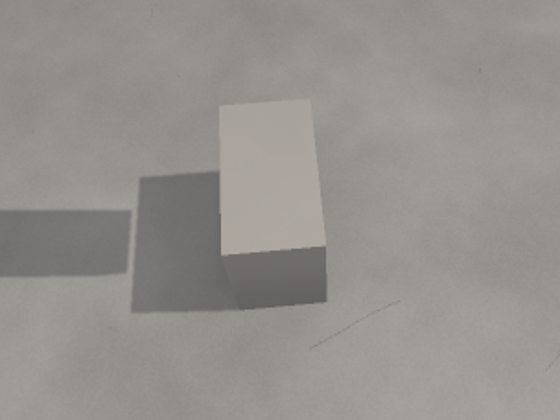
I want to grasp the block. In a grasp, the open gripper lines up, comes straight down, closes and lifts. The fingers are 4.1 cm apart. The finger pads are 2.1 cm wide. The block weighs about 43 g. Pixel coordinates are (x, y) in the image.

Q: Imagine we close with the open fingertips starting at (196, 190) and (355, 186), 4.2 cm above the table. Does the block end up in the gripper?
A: No.
